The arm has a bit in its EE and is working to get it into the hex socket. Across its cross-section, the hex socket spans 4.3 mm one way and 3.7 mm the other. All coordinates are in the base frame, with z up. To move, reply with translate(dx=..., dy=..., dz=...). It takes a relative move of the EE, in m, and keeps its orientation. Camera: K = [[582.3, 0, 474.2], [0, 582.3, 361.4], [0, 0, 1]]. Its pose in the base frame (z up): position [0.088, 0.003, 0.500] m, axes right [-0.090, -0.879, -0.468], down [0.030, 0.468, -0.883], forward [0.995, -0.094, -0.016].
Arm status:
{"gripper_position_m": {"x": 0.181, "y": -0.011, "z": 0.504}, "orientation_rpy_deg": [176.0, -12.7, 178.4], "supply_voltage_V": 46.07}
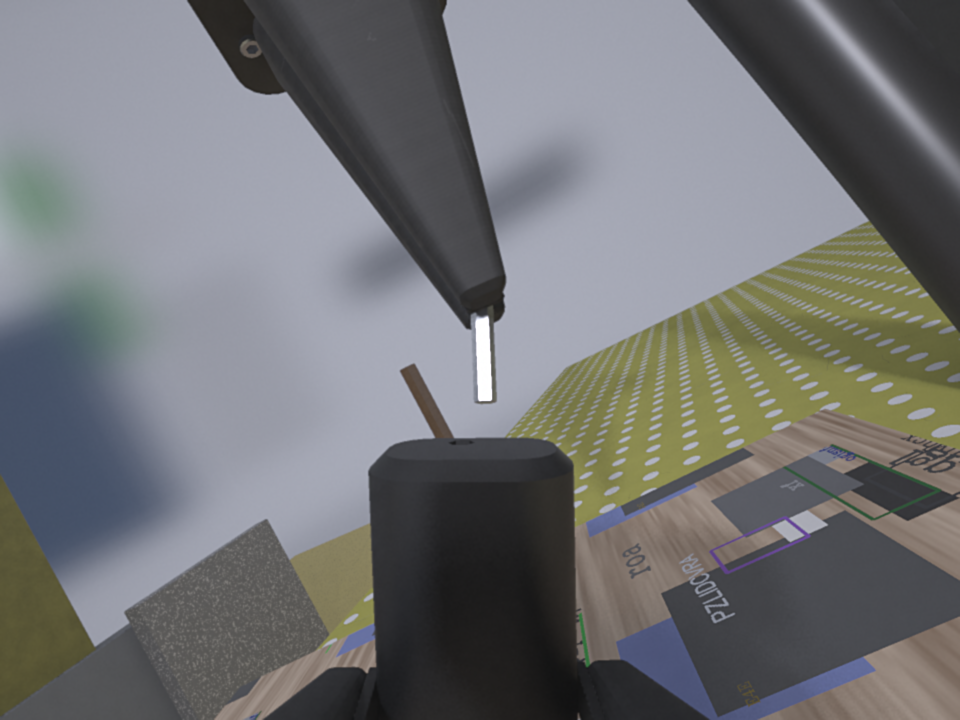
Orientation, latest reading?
[176.0, -12.7, 178.4]

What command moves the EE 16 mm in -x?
translate(dx=-0.016, dy=0.000, dz=0.000)

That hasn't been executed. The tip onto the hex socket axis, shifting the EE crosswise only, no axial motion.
translate(dx=0.000, dy=0.004, dz=0.002)
